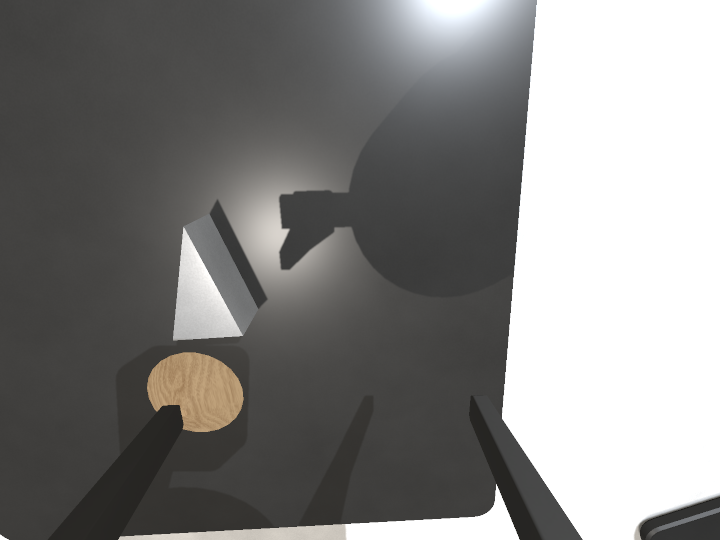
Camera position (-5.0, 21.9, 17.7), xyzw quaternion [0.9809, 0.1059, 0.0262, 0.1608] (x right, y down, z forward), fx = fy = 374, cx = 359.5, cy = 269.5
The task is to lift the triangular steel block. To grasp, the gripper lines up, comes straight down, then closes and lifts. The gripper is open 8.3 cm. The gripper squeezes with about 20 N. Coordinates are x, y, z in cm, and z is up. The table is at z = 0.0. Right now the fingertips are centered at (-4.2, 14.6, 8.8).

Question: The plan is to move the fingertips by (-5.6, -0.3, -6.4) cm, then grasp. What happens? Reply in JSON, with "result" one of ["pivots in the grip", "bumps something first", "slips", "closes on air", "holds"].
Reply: {"result": "holds"}

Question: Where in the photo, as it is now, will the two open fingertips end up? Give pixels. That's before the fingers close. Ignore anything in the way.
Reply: (115, 298) and (305, 293)

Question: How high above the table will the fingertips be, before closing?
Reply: 2.4 cm

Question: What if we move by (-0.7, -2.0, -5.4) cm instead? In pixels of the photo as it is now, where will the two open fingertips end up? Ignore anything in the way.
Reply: (216, 365) and (405, 359)

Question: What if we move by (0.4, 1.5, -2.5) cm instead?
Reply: (229, 329) and (472, 321)

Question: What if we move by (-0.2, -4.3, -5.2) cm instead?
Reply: (220, 411) and (402, 405)

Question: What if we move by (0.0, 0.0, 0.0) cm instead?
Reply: (181, 413) and (470, 404)

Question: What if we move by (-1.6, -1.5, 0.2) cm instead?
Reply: (120, 452) and (404, 443)

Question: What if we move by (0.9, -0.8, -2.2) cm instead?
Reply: (232, 394) and (467, 386)
